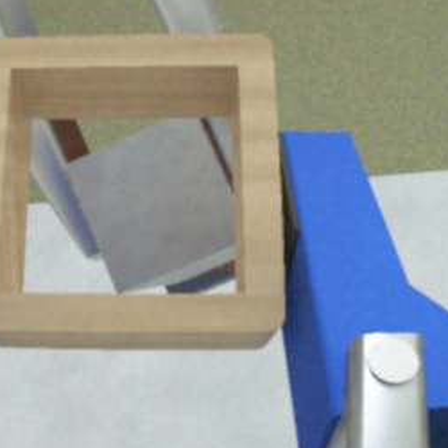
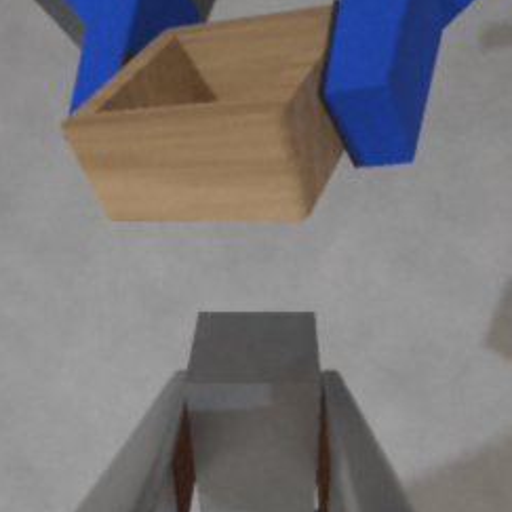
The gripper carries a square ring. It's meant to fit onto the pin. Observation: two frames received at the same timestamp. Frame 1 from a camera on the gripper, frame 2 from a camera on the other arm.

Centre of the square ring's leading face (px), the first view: [129, 214]
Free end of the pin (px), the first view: [154, 201]
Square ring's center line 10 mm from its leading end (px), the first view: [124, 188]
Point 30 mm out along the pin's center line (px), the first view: [108, 185]
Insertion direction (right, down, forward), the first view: [0.23, 0.09, 0.97]
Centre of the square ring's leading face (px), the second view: [241, 159]
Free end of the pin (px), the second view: [254, 344]
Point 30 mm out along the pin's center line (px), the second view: [250, 180]
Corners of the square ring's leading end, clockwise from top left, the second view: [195, 115], [371, 101], [307, 223], [103, 222]
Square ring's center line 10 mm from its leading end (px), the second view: [222, 95]
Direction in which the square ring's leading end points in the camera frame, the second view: [0.23, 0.66, 0.71]
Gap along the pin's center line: 31.6 mm
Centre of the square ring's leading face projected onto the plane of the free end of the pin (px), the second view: [247, 330]
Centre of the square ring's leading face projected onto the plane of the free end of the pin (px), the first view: [173, 224]
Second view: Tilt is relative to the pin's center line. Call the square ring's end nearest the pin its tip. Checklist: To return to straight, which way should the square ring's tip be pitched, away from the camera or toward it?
The tip should be pitched 9° toward the camera.
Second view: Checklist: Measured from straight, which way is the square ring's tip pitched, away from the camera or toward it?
The tip is pitched 9° away from the camera.
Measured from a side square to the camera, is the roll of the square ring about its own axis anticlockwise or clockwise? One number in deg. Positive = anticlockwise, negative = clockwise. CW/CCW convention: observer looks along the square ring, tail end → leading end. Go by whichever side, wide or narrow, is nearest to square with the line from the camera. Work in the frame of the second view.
-31
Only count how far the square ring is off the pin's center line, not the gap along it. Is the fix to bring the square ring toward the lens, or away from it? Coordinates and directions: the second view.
Toward the lens, 4.7 mm.
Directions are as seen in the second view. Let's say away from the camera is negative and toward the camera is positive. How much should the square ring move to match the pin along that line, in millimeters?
+4.7 mm
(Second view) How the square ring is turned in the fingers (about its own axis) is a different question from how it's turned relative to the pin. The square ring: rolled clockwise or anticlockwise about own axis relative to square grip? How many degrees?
1° clockwise
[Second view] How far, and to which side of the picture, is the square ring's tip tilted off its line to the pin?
14° to the right
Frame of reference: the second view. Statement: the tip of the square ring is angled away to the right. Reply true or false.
true
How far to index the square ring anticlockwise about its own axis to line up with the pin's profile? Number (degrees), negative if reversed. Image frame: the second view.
22
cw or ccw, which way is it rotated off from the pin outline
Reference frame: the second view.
cw
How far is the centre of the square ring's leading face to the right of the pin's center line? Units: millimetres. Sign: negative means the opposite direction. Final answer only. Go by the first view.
3.1
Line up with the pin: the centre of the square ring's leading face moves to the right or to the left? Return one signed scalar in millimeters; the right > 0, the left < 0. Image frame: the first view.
-3.1
